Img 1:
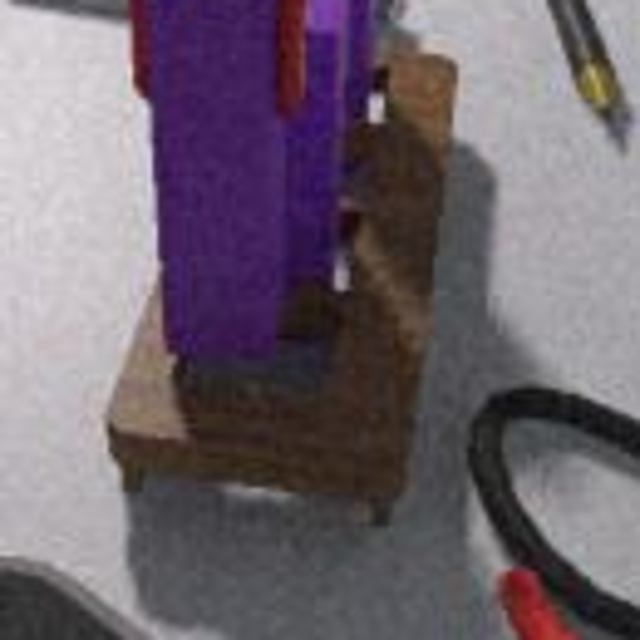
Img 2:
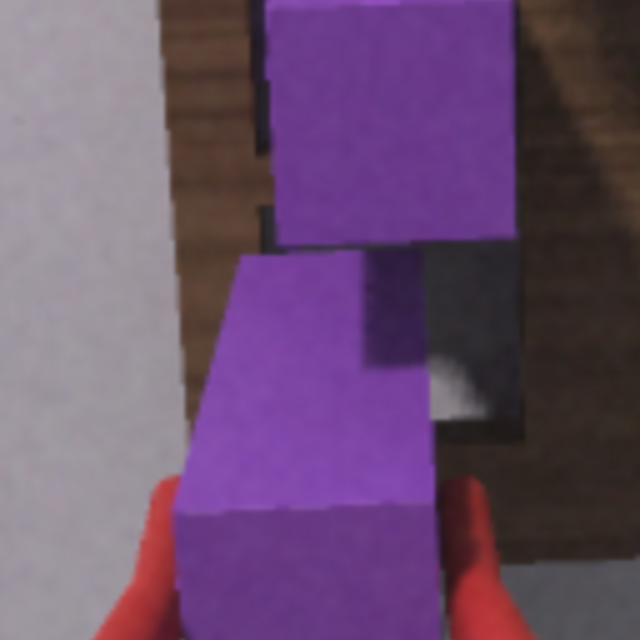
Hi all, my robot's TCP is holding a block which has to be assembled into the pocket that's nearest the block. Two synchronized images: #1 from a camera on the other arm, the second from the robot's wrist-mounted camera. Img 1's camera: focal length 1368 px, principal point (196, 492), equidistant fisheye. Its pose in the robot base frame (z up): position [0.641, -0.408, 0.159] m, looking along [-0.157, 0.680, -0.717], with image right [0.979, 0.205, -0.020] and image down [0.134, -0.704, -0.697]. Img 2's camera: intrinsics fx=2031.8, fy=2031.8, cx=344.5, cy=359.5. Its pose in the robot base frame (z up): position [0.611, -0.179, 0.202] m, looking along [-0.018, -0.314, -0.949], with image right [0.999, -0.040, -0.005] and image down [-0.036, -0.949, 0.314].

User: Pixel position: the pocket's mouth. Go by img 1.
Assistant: (258, 342)
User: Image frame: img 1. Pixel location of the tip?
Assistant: (225, 325)
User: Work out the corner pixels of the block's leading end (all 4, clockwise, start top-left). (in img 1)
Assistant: (184, 290), (283, 299), (269, 363), (164, 353)
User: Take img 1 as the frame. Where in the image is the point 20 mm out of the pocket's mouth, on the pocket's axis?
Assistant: (259, 243)
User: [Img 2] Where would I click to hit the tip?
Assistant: (336, 337)
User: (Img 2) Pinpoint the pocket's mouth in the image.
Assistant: (394, 326)
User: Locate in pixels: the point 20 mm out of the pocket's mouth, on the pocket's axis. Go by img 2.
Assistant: (398, 395)
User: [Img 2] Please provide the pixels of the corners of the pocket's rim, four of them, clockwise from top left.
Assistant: (258, 205), (522, 195), (526, 443), (271, 452)
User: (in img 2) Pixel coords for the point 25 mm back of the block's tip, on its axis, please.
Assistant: (328, 427)
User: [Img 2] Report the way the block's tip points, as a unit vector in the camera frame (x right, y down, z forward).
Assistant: [0.02, -0.31, 0.95]
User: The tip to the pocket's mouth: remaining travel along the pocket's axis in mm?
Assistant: 2.7 mm
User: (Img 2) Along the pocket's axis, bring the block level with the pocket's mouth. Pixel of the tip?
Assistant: (336, 328)
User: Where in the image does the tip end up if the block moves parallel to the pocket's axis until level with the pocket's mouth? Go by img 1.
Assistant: (225, 338)
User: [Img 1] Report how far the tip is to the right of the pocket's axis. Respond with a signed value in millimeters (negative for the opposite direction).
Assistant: -5.4
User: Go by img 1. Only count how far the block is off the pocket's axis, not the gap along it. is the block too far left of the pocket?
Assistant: yes
